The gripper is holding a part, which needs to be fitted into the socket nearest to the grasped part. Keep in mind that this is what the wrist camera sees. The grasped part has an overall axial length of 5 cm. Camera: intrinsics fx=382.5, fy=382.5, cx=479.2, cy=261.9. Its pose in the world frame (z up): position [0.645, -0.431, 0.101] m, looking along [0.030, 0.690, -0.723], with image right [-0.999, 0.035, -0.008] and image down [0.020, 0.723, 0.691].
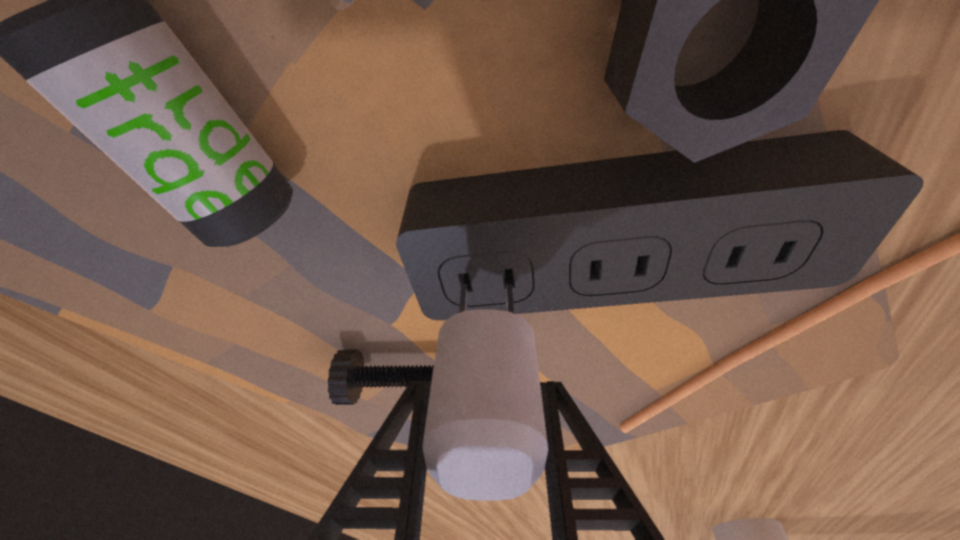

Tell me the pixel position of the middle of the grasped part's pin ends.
(486, 291)
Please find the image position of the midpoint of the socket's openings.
(486, 281)
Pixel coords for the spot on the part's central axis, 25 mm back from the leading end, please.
(486, 363)
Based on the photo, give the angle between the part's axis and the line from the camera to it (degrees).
42
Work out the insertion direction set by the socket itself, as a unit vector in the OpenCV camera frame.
[0.01, -0.69, 0.72]
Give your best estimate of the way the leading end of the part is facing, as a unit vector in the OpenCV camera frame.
[0.02, -0.61, 0.80]
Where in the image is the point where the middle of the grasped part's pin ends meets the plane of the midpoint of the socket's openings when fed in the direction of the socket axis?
(486, 281)
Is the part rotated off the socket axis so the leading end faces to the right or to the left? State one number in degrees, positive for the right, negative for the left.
1
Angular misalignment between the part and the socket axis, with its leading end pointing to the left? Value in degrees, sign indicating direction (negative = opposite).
-1
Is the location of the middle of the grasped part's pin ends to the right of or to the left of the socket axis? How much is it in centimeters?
0.01 cm left
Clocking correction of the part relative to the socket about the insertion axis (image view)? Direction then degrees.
CCW 8 deg
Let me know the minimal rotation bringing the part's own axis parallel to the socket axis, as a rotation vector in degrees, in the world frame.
[-6, -1, 0]
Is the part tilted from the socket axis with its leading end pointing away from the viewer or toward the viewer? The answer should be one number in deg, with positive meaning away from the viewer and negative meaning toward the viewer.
6
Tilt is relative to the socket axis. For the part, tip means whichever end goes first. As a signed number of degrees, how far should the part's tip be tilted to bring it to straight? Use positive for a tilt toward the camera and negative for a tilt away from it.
+6°
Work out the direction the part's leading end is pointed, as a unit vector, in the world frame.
[-0.01, 0.11, -0.99]
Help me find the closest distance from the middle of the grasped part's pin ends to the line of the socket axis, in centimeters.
0.02
